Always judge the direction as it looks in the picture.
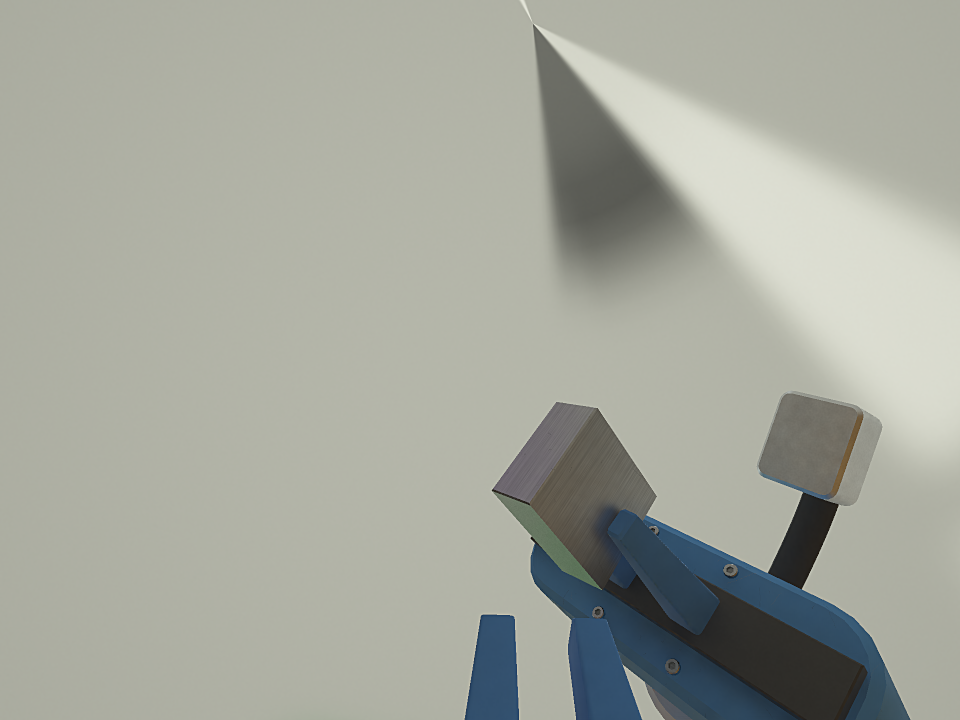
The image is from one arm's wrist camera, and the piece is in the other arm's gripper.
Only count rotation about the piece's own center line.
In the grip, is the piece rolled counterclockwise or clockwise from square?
counterclockwise

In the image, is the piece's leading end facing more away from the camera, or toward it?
toward
